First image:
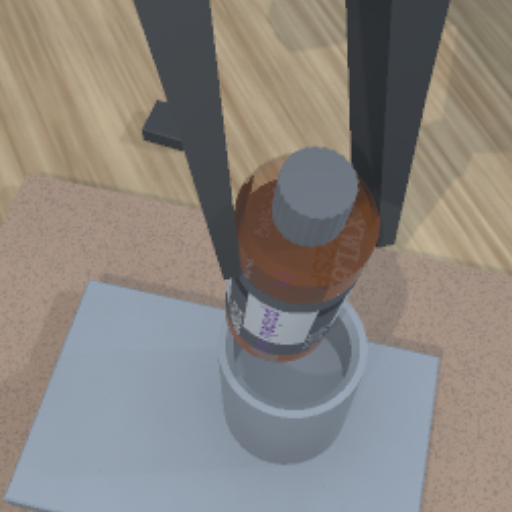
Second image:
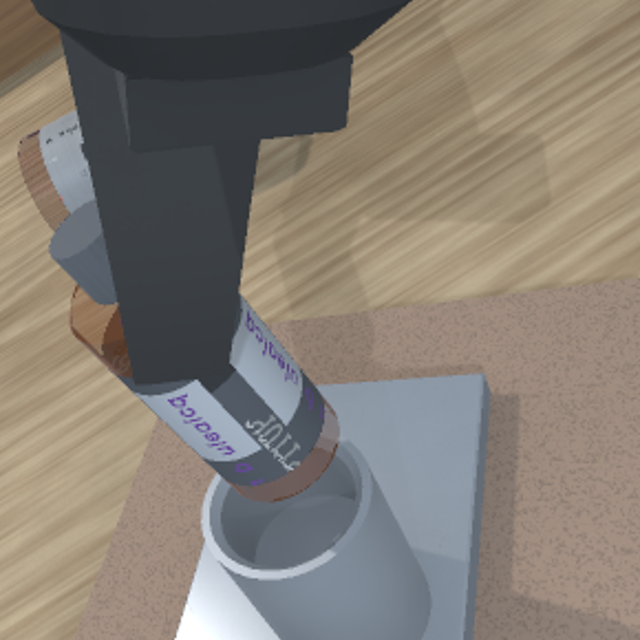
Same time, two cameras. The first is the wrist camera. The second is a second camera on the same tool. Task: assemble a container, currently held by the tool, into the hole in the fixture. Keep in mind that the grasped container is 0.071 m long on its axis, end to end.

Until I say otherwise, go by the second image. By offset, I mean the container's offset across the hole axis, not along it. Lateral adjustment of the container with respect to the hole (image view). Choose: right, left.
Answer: Left
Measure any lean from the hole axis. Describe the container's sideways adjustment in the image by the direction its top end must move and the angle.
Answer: Right, 8°
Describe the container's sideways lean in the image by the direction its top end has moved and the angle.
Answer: Left, 8°
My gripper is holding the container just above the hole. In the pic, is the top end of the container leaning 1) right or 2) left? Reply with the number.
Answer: 2
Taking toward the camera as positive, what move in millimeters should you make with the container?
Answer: 2 mm
